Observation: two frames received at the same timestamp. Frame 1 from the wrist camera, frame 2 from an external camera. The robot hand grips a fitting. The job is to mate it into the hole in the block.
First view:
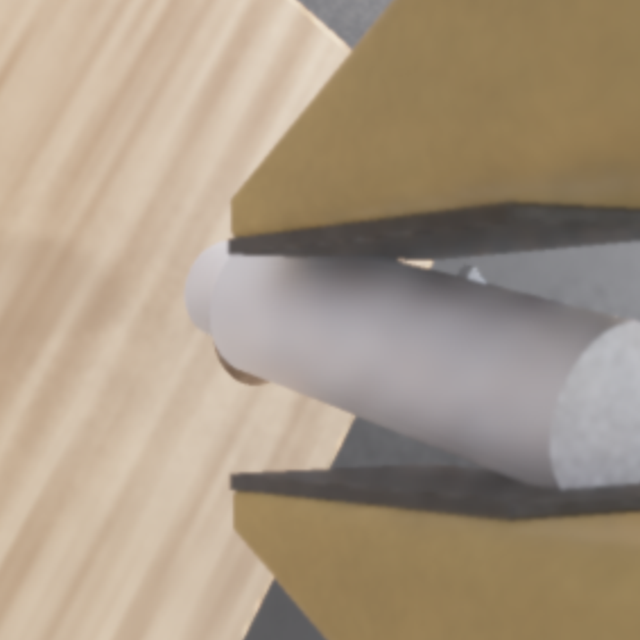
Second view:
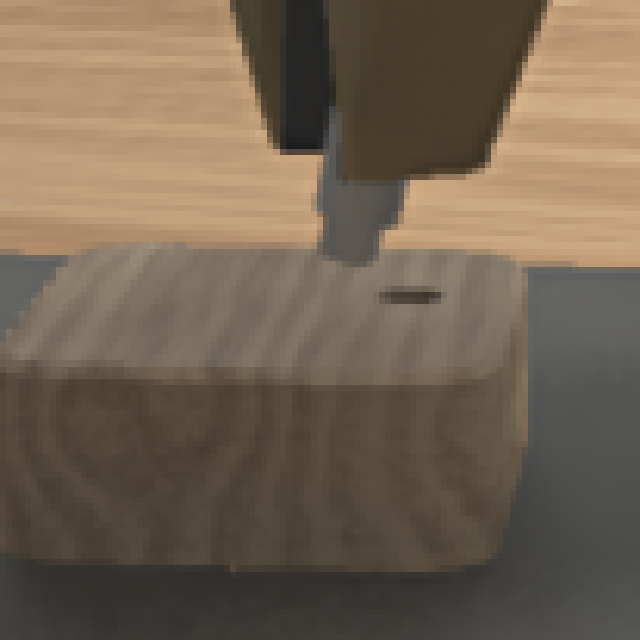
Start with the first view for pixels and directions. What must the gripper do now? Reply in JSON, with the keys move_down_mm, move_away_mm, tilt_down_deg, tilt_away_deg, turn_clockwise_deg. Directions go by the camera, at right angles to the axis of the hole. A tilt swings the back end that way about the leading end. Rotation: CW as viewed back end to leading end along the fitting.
{"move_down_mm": 4.0, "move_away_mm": 6.5, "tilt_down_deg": -15, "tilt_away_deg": -6, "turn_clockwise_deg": 0}
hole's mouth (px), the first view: (255, 336)
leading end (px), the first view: (221, 287)
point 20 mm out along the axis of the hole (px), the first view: (415, 330)
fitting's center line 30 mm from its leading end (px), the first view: (523, 386)
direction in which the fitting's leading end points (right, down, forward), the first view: [-0.54, -0.25, 0.80]
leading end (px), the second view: (346, 253)
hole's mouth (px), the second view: (409, 296)
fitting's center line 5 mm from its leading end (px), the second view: (355, 216)
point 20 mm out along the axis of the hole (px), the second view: (409, 134)
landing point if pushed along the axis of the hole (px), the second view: (346, 296)
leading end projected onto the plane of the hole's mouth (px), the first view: (185, 290)
